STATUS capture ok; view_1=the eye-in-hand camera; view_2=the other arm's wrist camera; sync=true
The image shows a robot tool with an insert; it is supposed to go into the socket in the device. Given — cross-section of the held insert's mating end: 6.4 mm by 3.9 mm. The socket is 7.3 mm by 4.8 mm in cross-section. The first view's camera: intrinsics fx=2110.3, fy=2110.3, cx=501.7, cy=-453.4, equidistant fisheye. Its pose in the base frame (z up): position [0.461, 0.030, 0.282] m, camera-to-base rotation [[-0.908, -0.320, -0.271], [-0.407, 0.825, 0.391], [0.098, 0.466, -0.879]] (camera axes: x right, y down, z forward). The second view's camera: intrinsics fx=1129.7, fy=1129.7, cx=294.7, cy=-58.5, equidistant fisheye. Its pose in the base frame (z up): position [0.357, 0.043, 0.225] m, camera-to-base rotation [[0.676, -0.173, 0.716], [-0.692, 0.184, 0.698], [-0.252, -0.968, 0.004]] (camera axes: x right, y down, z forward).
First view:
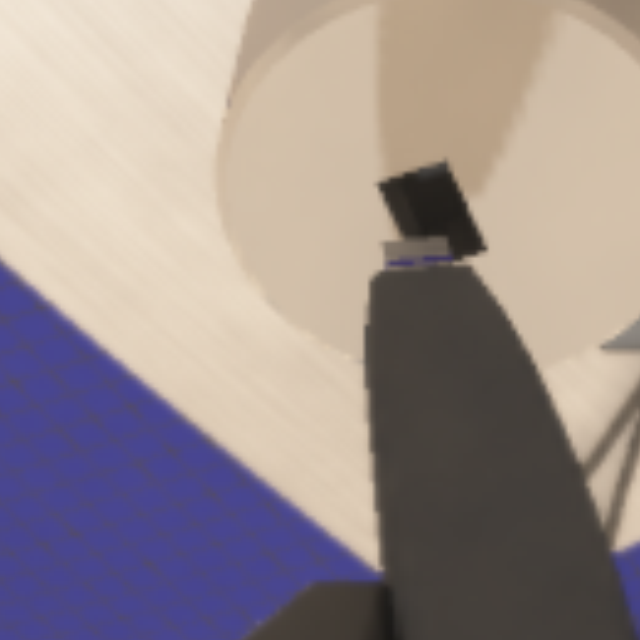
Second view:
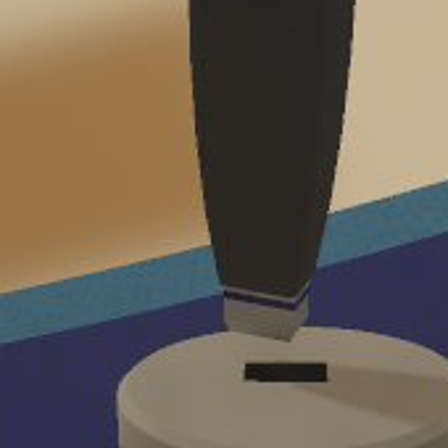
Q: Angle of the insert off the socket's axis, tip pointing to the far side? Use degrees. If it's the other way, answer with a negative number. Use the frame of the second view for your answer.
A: 10
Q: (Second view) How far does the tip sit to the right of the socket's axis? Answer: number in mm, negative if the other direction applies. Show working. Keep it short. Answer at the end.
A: Tip at [266, 328], socket at [285, 371]
Gap along the axis ≈ 3.5 mm
Pushed straight in, it lands at [266, 364]
Its miss has a component of 19.0 px left
Scale that way ≈ 11.27 px/mm
Offset = 19.0 / 11.27 = 1.7 mm
=> -1.7
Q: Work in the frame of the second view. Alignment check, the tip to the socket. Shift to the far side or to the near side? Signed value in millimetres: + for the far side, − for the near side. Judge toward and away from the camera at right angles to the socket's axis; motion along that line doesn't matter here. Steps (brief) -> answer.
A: The second view: tip at [266, 328], socket at [285, 371]
The first view: tip at [415, 277], socket at [432, 217]
Let g be the gap along the axis, d the offset away from the second view's camera, and s the offset to the right in the second view
s ≈ -1.7 mm
In the second view it looks 3.9 mm out along the axis: 0.93 g + 0.36 d = 3.9
In the first view it looks -0.9 mm across the axis (right is positive): -0.91 d - 0.42 s = -0.9
Solving: g = 3.5 mm, d = 1.8 mm
=> -1.8
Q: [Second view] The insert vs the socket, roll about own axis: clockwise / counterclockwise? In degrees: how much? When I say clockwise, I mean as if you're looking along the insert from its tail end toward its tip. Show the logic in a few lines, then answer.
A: Across its tip, its midline runs from [237, 322] to [295, 333]
Matched to the socket, that would run from [235, 327] to [297, 329]
So it's rolled about 19° clockwise
=> clockwise, 19 deg
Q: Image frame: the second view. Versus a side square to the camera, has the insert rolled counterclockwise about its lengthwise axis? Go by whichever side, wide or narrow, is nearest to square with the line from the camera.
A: no
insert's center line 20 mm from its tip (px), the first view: [458, 453]
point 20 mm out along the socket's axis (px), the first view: [424, 410]
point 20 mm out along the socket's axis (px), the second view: [285, 152]
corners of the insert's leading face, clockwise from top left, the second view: [244, 314], [301, 325], [289, 342], [230, 330]
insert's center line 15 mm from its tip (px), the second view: [269, 173]
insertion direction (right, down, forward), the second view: [0.00, 1.00, -0.01]
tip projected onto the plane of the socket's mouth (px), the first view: [417, 246]
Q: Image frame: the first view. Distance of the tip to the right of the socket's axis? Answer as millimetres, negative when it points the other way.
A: -0.9
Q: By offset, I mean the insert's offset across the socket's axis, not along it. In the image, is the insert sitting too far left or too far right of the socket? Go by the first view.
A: Left
